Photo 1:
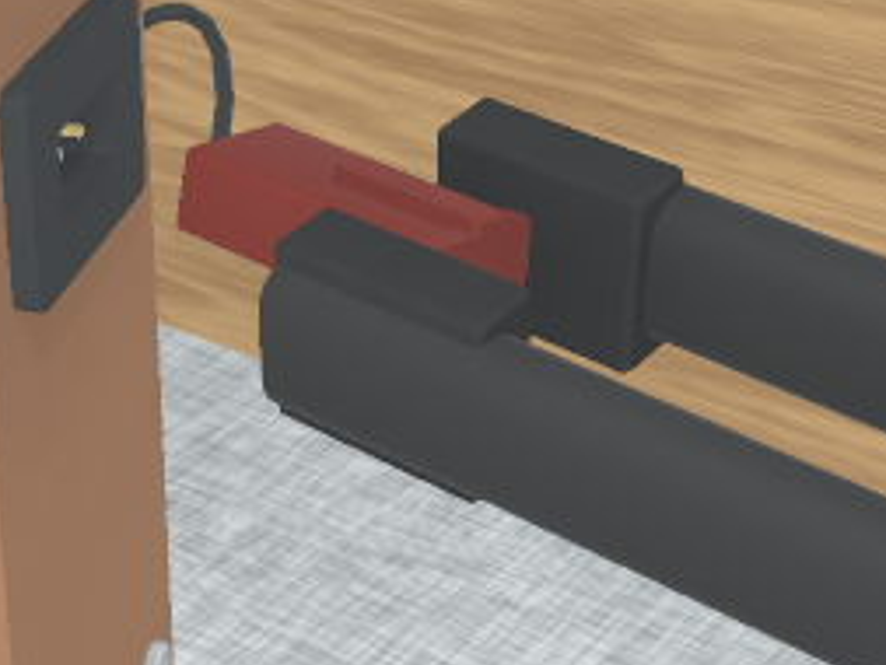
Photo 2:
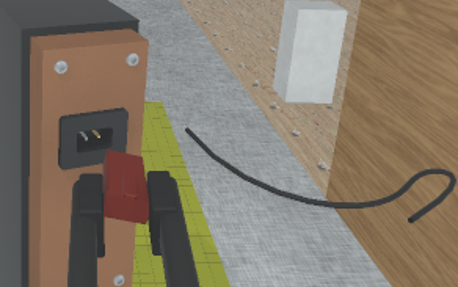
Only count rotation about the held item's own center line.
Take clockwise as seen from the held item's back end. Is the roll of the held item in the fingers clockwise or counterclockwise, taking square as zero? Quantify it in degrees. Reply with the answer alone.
15.2 degrees clockwise
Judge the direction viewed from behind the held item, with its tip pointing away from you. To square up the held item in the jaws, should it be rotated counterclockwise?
yes
